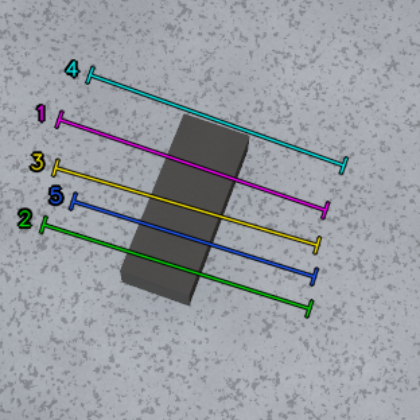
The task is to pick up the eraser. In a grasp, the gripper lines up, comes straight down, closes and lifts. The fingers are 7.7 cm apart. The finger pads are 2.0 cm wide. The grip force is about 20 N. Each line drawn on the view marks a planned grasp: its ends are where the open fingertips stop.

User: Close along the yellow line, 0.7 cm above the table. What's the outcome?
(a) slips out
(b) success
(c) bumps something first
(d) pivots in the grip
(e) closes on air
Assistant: b
